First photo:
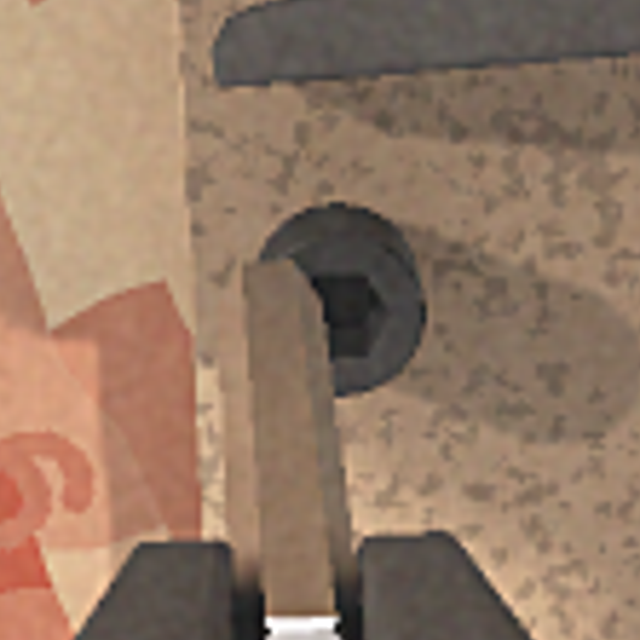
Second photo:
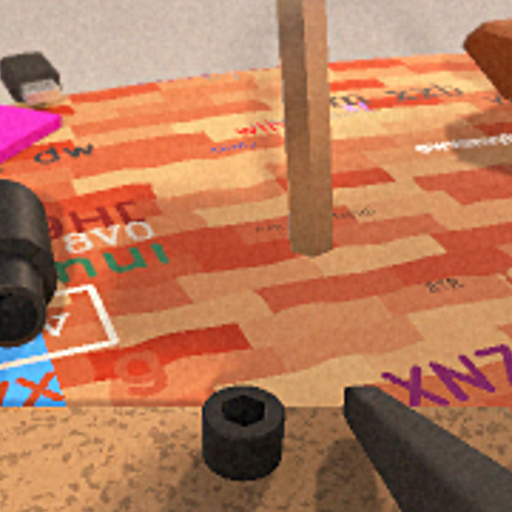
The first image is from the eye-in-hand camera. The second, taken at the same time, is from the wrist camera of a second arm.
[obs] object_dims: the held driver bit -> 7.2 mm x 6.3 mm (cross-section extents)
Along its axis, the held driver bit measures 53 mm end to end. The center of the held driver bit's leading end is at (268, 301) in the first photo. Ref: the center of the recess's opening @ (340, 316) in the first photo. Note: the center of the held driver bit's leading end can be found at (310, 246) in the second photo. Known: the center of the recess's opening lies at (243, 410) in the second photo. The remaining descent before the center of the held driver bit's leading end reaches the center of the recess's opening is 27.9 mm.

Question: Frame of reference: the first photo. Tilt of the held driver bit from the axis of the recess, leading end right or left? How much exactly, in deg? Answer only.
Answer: 1° left
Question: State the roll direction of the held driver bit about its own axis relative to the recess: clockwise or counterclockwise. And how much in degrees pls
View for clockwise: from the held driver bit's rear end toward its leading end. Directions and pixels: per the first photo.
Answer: 0°
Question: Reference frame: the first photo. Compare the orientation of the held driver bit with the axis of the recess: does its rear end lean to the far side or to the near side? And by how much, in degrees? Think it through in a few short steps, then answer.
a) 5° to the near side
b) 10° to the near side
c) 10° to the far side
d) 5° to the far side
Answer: If it were straight, the held driver bit would be seen about 16° from end-on
It's seen about 21° from end-on
Its rear end leans 21 - 16 = 5° to the far side, so its leading end points to the near side
Final answer: d
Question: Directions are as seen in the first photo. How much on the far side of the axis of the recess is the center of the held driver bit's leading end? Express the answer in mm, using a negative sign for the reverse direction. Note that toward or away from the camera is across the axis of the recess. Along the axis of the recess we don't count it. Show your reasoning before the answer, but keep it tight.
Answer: The first photo: leading end at (268, 301), recess at (340, 316)
The second photo: leading end at (310, 246), recess at (243, 410)
Let g be the gap along the axis, d the offset away from the first photo's camera, and s the offset to the right in the first photo
s ≈ -5.2 mm
In the first photo it looks -1.6 mm out along the axis: 0.29 g + 0.96 d + 0.04 s = -1.6
In the second photo it looks 25.1 mm out along the axis: 0.75 g - 0.06 d - 0.66 s = 25.1
Solving: g = 28.1 mm, d = -9.9 mm
Final answer: -9.9
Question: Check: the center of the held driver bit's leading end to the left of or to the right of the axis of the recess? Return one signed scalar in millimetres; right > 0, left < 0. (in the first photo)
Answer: -5.2
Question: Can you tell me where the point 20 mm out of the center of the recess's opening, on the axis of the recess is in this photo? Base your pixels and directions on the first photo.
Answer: (349, 395)
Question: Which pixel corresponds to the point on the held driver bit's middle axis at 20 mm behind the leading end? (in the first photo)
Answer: (279, 417)
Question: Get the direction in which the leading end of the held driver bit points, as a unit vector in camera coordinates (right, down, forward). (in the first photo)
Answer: [-0.08, -0.45, 0.89]
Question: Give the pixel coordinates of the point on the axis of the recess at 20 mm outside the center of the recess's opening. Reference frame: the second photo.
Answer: (247, 310)
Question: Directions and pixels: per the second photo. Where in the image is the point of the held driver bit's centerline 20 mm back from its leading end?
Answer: (306, 126)
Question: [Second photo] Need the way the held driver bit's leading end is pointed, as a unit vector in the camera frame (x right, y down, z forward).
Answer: [0.13, 0.74, 0.65]
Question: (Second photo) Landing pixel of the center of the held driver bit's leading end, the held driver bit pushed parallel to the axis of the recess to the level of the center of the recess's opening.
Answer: (299, 388)
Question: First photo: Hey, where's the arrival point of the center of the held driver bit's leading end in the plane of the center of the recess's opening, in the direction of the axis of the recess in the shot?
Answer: (265, 201)
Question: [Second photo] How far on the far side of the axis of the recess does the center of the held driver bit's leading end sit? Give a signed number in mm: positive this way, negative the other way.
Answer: +6.6
